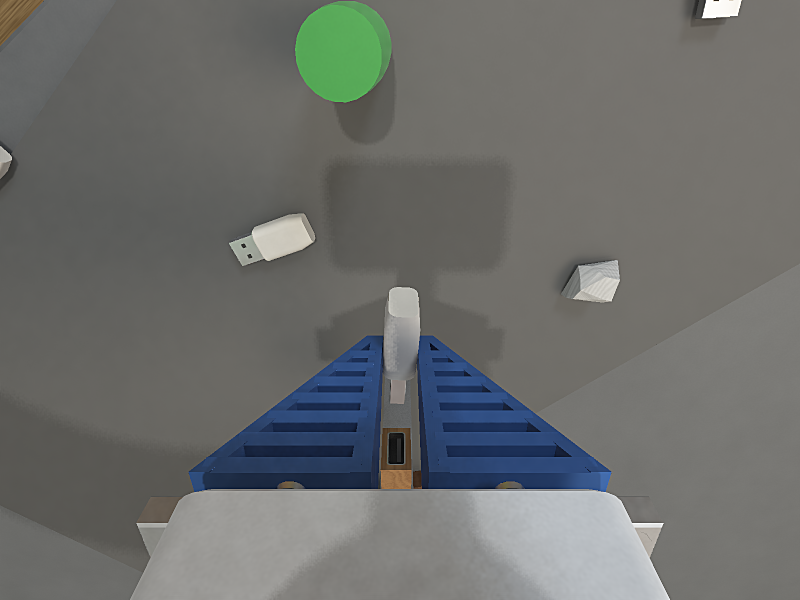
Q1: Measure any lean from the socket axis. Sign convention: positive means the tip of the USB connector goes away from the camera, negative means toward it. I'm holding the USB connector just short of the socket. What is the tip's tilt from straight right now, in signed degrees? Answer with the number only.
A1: 8

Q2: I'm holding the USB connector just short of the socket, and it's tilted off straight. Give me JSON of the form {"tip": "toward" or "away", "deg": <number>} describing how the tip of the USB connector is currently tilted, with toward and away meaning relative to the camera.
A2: {"tip": "away", "deg": 8}

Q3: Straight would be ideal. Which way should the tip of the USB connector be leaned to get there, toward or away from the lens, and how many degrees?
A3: Toward the lens, 8°

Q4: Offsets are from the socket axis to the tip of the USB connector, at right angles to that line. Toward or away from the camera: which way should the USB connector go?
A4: Toward the camera

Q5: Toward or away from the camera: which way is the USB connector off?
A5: Away from the camera

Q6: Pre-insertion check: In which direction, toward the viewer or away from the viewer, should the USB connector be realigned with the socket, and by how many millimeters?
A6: Toward the viewer, 5.1 mm

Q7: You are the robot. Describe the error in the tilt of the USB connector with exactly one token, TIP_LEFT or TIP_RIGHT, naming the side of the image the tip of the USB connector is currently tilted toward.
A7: TIP_LEFT

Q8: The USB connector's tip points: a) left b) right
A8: a
